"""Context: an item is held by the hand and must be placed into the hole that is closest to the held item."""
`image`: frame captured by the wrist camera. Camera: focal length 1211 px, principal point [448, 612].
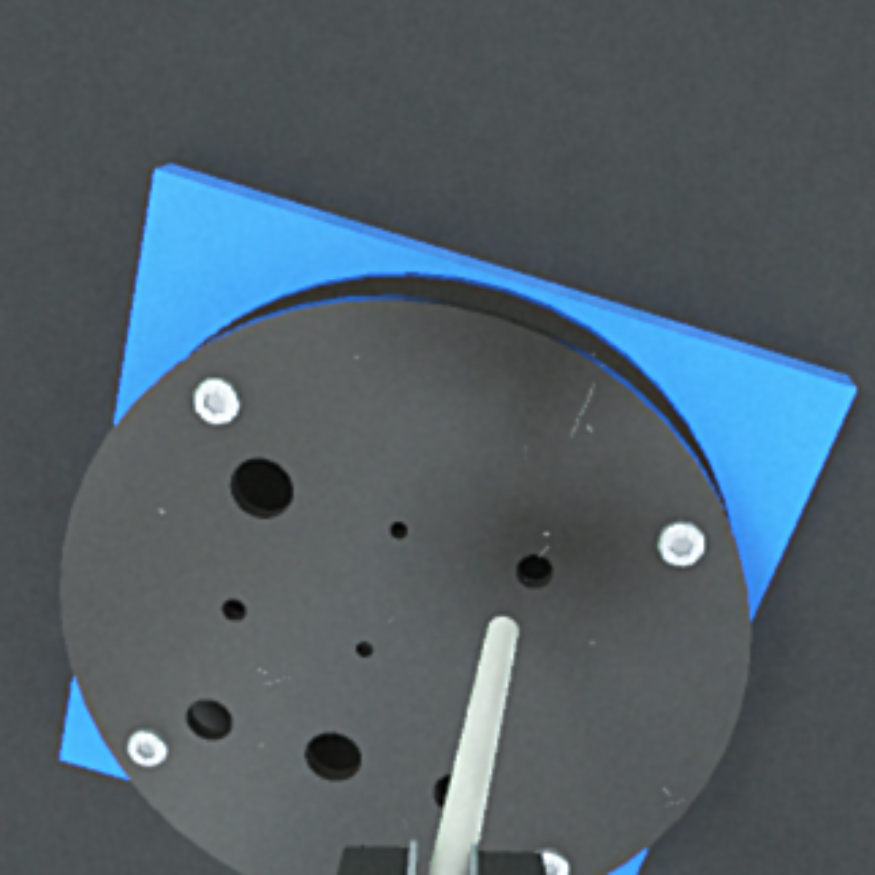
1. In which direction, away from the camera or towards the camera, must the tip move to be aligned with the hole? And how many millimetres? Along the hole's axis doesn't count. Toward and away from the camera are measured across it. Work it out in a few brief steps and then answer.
Tip at [503, 630], hole at [534, 571]
Gap along the axis ≈ 23.0 mm
Pushed straight in, it lands at [512, 564]
Its miss has a component of 4.8 px towards the camera
Scale that way ≈ 5.8 px/mm
Offset = 4.8 / 5.8 = 0.8 mm
Final answer: away, 0.8 mm

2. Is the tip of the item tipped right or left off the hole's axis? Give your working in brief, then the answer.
Tip at [503, 630]
50 mm back along its center line: [459, 834]
If it were straight, that would be at [471, 849]
The difference has a component of 14.1 px left
At about 9.68 px/mm, that's 14.1 / 9.68 = 1.5 mm
Its tail end leans asin(1.5 / 50) = 2° that way, so its tip points right
Final answer: right

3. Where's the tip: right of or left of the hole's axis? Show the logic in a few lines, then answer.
Tip at [503, 630], hole at [534, 571]
Gap along the axis ≈ 23.0 mm
Pushed straight in, it lands at [512, 564]
Its miss has a component of 22.8 px left
Scale that way ≈ 6.36 px/mm
Offset = 22.8 / 6.36 = 3.6 mm
Final answer: left

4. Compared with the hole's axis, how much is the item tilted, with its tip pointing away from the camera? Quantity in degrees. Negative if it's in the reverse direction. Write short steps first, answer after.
Tip at [503, 630]
50 mm back along its center line: [459, 834]
If it were straight, that would be at [471, 849]
The difference has a component of 13.1 px towards the camera
At about 7.84 px/mm, that's 13.1 / 7.84 = 1.7 mm
Its tail end leans asin(1.7 / 50) = 2° that way, so its tip points away from the camera
Final answer: +2
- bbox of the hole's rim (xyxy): [515, 554, 553, 588]
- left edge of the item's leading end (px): [488, 628]
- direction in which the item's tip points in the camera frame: [0.13, -0.41, 0.90]
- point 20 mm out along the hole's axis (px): [528, 629]
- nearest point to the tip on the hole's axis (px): [527, 639]
